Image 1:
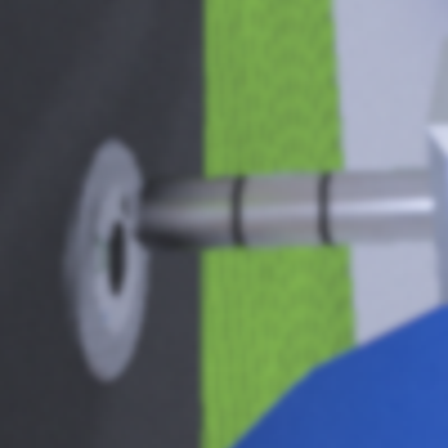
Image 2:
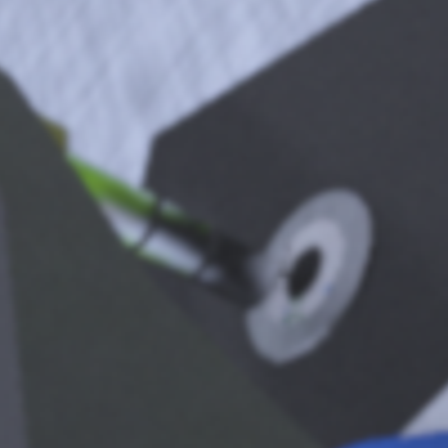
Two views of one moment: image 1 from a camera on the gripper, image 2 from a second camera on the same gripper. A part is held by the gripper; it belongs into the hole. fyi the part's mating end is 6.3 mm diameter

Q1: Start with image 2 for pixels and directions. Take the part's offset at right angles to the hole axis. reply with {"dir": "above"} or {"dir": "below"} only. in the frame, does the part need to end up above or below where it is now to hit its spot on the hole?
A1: {"dir": "above"}
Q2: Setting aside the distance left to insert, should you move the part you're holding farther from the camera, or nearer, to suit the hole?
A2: Nearer
